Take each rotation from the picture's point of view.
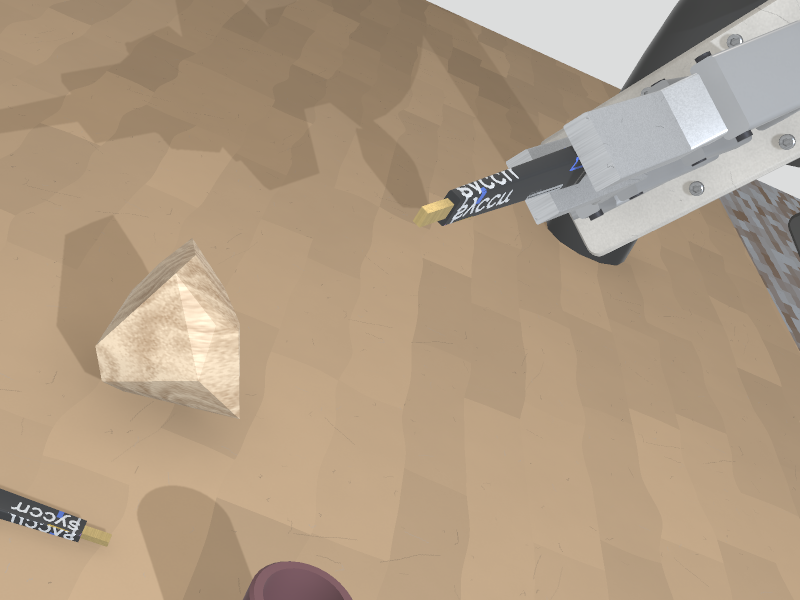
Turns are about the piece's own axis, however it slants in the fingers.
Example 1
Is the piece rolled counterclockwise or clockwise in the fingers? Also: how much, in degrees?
21° counterclockwise

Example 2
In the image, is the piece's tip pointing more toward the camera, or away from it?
toward
